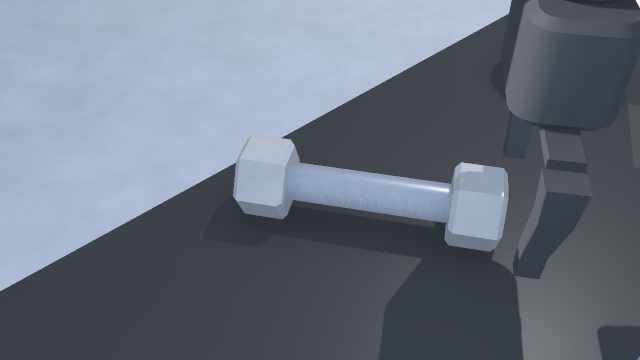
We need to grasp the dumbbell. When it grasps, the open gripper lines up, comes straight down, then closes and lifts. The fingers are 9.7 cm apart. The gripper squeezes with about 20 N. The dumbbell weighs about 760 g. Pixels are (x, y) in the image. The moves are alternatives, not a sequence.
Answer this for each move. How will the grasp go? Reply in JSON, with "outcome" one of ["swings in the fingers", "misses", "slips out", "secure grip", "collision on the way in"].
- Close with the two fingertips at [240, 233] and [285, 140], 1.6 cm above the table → {"outcome": "swings in the fingers"}
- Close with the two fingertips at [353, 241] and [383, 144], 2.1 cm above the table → {"outcome": "secure grip"}
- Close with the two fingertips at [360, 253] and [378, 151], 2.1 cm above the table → {"outcome": "secure grip"}
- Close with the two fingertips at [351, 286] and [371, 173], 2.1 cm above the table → {"outcome": "secure grip"}
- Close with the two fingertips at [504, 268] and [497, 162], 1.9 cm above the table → {"outcome": "swings in the fingers"}
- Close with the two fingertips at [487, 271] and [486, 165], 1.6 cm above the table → {"outcome": "swings in the fingers"}
